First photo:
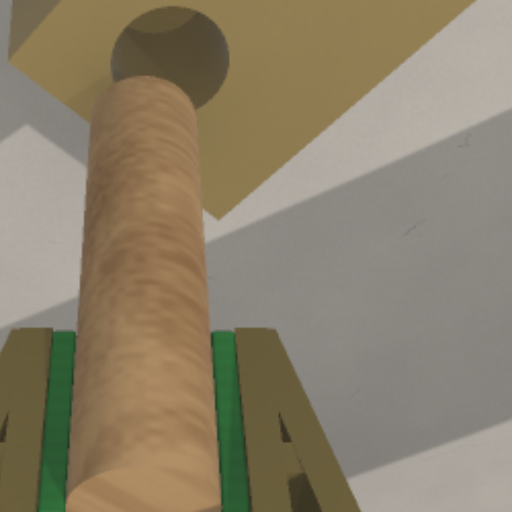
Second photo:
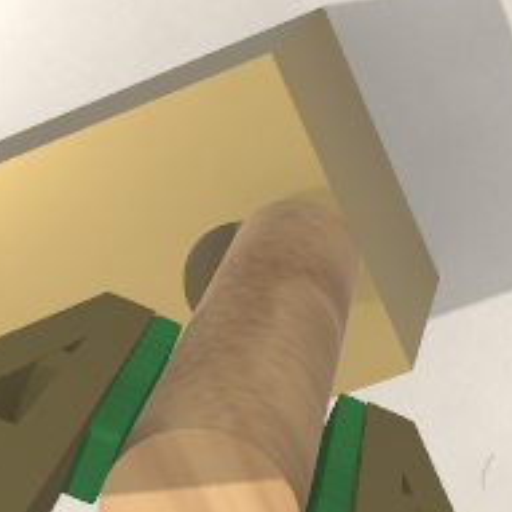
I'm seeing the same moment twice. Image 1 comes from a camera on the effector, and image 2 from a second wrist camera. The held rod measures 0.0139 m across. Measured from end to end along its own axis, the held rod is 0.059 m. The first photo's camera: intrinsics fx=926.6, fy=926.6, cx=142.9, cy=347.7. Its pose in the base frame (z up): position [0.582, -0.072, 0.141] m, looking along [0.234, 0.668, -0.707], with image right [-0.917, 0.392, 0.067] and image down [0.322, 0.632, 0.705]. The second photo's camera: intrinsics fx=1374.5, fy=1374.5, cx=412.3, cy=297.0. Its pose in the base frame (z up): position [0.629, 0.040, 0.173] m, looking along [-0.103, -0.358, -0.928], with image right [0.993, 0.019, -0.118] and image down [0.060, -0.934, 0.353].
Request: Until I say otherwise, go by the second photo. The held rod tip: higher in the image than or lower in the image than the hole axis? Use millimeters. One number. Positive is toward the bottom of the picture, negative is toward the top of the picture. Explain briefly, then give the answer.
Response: Tip at (295, 261), hole at (249, 286)
Gap along the axis ≈ 3.3 mm
Pushed straight in, it lands at (300, 251)
Its miss has a component of 36.9 px toward the top of the picture
Scale that way ≈ 8.42 px/mm
Offset = 36.9 / 8.42 = 4.4 mm
So: -4.4
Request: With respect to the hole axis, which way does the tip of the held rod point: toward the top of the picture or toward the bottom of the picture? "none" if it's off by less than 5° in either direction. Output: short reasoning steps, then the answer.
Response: Tip at (295, 261)
50 mm back along its center line: (220, 464)
If it were straight, that would be at (163, 480)
The difference has a component of 17.9 px toward the top of the picture
At about 11.92 px/mm, that's 17.9 / 11.92 = 1.5 mm
Its rear end leans asin(1.5 / 50) = 2° that way, so its tip points toward the bottom of the picture
So: none
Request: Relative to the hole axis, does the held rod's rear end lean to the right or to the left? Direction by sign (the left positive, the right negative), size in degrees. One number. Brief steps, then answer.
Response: Tip at (295, 261)
50 mm back along its center line: (220, 464)
If it were straight, that would be at (163, 480)
The difference has a component of 56.7 px to the right
At about 13.06 px/mm, that's 56.7 / 13.06 = 4.3 mm
Its rear end leans asin(4.3 / 50) = 5° that way, so its tip points to the left
So: -5
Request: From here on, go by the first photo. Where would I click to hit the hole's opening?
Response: (170, 63)
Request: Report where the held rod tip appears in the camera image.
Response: (143, 122)
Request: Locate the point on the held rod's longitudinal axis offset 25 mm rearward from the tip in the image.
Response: (143, 252)
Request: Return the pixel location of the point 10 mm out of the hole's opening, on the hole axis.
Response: (177, 104)
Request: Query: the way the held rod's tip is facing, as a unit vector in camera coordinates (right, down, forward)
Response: [0.00, -0.75, 0.66]
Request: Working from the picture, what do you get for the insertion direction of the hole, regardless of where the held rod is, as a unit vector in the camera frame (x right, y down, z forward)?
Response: [-0.07, -0.70, 0.71]
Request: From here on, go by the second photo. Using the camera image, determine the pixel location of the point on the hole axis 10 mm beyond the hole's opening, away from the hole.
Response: (228, 318)
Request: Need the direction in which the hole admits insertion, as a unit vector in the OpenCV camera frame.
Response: [0.12, -0.35, 0.93]
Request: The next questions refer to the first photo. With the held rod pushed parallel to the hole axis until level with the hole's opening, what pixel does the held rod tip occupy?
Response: (141, 109)
